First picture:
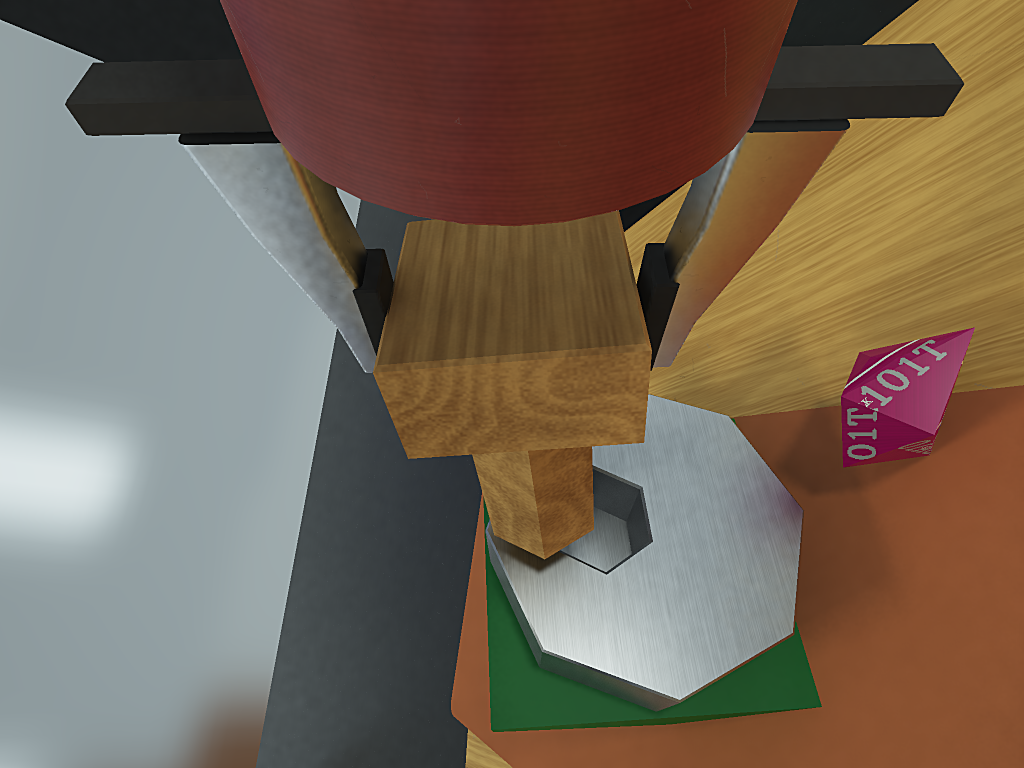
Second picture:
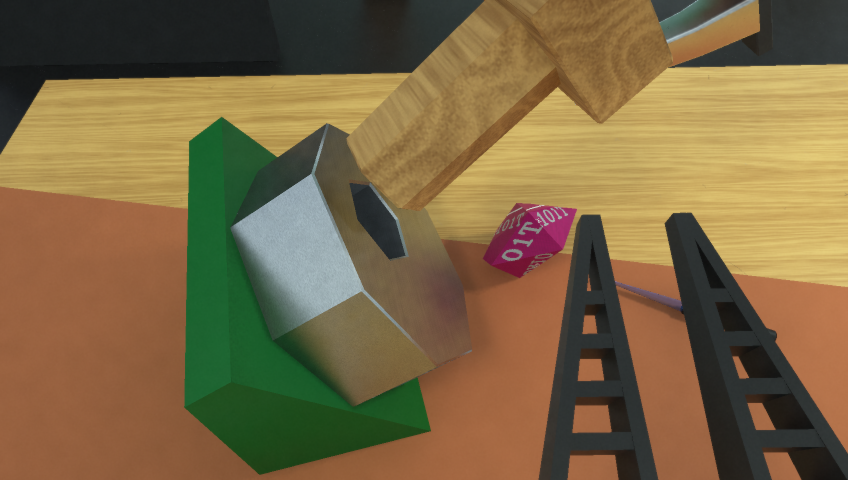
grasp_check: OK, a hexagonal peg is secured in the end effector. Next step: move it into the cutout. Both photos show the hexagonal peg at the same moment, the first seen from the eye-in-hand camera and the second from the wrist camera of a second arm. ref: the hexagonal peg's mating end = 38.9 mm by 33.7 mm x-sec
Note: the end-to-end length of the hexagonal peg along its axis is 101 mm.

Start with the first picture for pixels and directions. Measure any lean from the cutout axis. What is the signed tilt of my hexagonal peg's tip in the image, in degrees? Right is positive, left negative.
8°
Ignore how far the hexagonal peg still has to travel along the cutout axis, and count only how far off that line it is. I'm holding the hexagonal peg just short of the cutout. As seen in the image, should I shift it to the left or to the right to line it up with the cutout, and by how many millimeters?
To the right, 20 mm
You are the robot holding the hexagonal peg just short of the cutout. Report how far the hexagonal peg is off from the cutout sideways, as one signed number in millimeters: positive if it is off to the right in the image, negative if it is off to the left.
-20 mm
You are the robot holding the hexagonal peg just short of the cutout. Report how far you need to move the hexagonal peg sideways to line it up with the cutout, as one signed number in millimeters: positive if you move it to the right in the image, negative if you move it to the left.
+20 mm
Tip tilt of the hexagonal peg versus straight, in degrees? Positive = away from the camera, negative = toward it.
-9°
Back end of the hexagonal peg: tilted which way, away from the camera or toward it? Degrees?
Away from the camera, 9°
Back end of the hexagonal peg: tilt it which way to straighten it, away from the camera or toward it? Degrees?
Toward the camera, 9°
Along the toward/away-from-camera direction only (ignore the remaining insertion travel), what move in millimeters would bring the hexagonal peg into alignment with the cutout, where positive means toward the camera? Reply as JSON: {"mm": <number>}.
{"mm": -8}
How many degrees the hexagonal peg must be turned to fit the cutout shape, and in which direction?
3° counterclockwise
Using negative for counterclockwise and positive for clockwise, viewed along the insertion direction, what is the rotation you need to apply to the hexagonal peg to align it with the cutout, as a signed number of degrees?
-3°
